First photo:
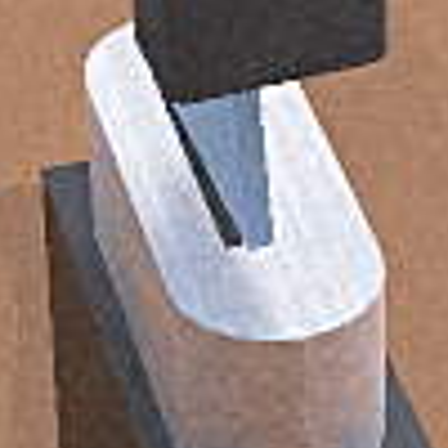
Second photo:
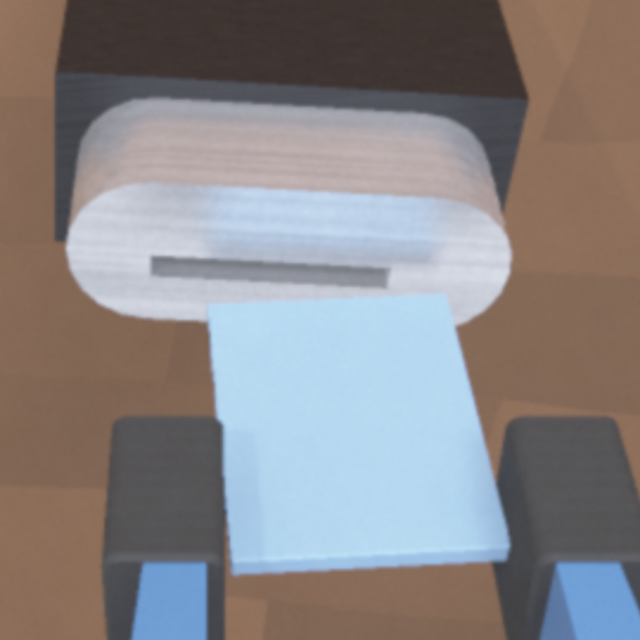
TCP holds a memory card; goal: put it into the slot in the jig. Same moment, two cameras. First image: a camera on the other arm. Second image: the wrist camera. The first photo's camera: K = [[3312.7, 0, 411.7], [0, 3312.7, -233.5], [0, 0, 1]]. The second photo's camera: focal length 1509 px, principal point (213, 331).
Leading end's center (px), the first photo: (212, 153)
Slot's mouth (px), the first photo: (202, 155)
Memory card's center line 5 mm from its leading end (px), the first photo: (206, 105)
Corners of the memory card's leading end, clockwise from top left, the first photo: (153, 67), (177, 60), (274, 245), (249, 253)
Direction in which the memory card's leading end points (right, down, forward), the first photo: [0.05, 0.82, 0.58]
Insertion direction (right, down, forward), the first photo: [0.00, 0.87, 0.50]
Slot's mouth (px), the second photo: (270, 272)
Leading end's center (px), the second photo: (326, 305)
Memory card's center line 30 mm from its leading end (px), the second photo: (367, 542)
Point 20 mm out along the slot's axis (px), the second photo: (276, 403)
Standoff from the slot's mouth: 4.3 mm
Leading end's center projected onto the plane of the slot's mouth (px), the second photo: (324, 279)
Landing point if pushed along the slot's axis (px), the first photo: (213, 196)
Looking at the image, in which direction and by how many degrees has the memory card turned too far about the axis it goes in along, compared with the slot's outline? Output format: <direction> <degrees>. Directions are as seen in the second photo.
counterclockwise 4
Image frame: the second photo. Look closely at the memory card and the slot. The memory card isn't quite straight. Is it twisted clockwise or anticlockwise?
anticlockwise
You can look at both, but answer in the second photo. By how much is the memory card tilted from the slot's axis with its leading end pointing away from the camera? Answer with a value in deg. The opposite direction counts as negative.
-5
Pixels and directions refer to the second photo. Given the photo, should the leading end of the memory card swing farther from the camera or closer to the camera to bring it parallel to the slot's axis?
Farther
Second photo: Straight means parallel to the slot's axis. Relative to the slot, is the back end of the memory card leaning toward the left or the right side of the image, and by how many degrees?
Toward the right side, 3 degrees
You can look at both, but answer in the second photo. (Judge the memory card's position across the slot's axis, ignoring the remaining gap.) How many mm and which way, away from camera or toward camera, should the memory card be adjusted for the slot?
1.4 mm toward the camera.
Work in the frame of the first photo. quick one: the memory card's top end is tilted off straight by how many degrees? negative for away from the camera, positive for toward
+5°
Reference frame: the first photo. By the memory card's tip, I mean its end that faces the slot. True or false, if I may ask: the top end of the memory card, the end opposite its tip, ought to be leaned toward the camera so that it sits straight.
False
